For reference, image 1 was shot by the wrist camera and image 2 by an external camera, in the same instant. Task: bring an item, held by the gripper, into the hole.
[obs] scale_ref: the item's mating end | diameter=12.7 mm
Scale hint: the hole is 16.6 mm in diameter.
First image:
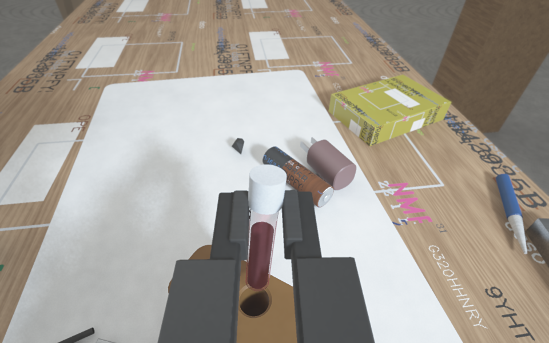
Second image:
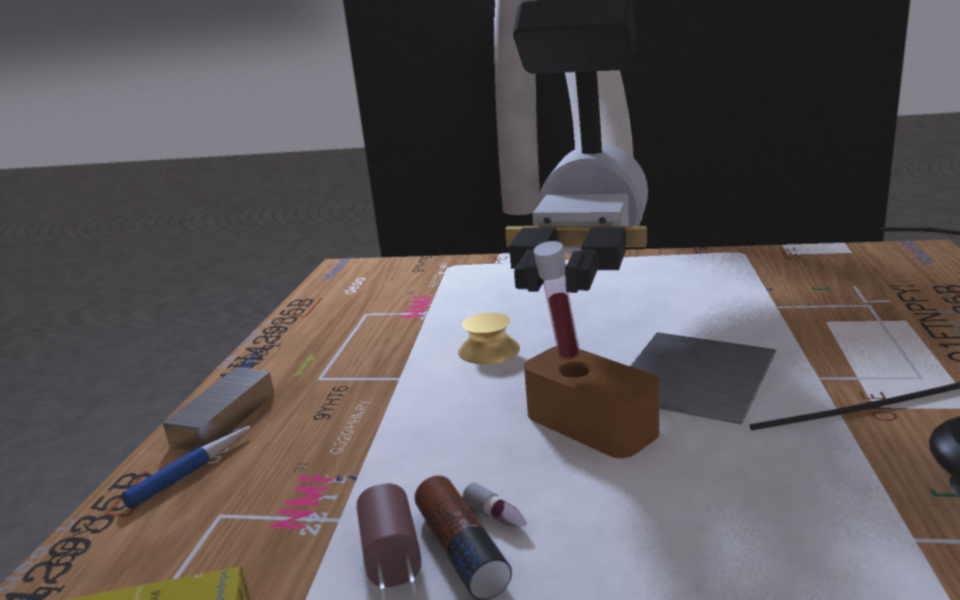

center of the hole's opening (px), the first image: (254, 299)
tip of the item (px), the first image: (257, 281)
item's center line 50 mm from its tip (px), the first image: (264, 210)
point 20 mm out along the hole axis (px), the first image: (252, 282)
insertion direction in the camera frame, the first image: [-0.01, 0.72, 0.69]
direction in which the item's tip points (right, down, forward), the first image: [-0.09, 0.83, 0.55]
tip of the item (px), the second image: (569, 354)
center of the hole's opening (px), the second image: (574, 369)
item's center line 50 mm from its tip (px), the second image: (554, 279)
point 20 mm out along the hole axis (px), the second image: (573, 338)
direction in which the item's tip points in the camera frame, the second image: [0.22, 0.84, 0.50]
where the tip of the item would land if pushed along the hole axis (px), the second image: (570, 372)
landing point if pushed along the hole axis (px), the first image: (257, 292)
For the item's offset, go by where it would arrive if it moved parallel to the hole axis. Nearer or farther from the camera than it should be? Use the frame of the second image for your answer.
nearer
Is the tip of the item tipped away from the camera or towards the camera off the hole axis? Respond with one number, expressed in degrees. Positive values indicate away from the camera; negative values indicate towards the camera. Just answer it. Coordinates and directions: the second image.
+9
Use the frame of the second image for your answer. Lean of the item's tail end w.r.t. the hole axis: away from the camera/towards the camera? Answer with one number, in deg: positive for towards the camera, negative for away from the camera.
+9
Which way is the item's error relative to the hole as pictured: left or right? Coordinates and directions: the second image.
Left
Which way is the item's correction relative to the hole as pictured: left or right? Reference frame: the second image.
Right
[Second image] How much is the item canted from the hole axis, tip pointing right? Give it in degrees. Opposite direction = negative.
+7
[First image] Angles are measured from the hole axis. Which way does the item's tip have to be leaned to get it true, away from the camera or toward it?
Away
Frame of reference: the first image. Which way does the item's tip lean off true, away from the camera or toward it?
Toward
